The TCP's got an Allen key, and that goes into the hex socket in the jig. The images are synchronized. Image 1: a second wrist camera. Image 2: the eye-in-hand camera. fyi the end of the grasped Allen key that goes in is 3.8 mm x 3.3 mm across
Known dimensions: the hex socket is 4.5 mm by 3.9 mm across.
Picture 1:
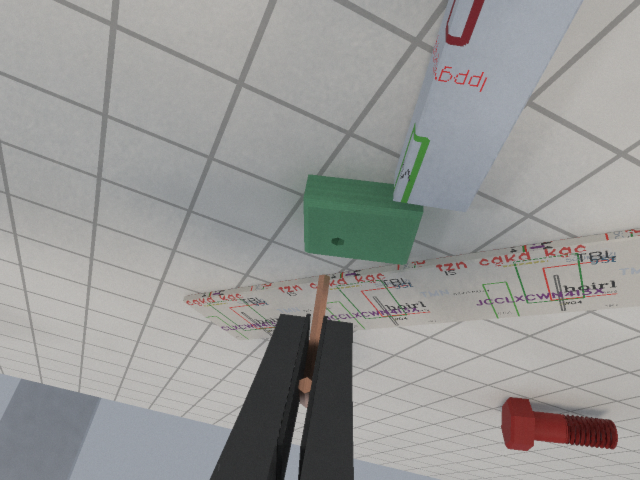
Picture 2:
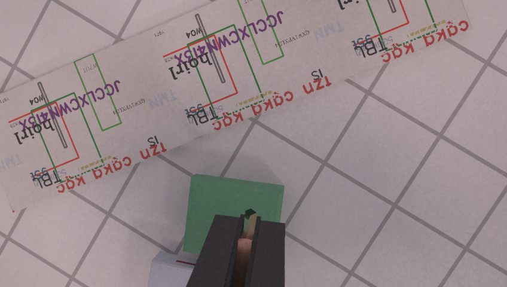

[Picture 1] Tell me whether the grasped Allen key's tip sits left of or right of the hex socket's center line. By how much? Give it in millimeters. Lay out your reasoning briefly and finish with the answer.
Tip at (324, 276), hex socket at (337, 241)
Gap along the axis ≈ 11.9 mm
Pushed straight in, it lands at (329, 243)
Its miss has a component of 7.7 px left
Scale that way ≈ 3.24 px/mm
Offset = 7.7 / 3.24 = 2.4 mm
Answer: Left, 2.4 mm
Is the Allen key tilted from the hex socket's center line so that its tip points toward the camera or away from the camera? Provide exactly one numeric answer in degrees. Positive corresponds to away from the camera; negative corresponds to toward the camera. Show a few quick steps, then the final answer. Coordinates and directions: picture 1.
Tip at (324, 276)
30 mm back along its center line: (310, 377)
If it were straight, that would be at (309, 376)
The difference has a component of 1.2 px away from the camera
At about 1.23 px/mm, that's 1.2 / 1.23 = 1.0 mm
Its rear end leans asin(1.0 / 30) = 2° that way, so its tip points toward the camera
Answer: -2
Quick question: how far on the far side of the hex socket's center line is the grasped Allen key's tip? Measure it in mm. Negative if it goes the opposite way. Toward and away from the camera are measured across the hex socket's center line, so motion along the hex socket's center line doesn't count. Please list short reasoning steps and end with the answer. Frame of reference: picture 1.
Picture 1: tip at (324, 276), hex socket at (337, 241)
Picture 2: tip at (255, 218), hex socket at (250, 214)
Let g be the gap along the axis, d the offset away from picture 1's camera, and s the offset to the right in picture 1
s ≈ -2.4 mm
In picture 1 it looks 10.9 mm out along the axis: 0.83 g + 0.56 d + 0.01 s = 10.9
In picture 2 it looks 0.7 mm out along the axis: 0.24 g - 0.95 d + 0.19 s = 0.7
Solving: g = 11.9 mm, d = 1.8 mm
Answer: +1.8
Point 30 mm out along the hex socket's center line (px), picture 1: (325, 332)
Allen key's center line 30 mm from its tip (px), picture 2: (246, 242)
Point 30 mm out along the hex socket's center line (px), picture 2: (241, 238)
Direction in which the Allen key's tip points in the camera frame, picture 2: [0.08, -0.04, 1.00]
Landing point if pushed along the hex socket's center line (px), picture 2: (257, 210)
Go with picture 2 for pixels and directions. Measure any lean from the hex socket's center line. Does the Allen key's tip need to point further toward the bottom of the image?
No
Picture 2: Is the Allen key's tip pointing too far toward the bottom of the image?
Yes
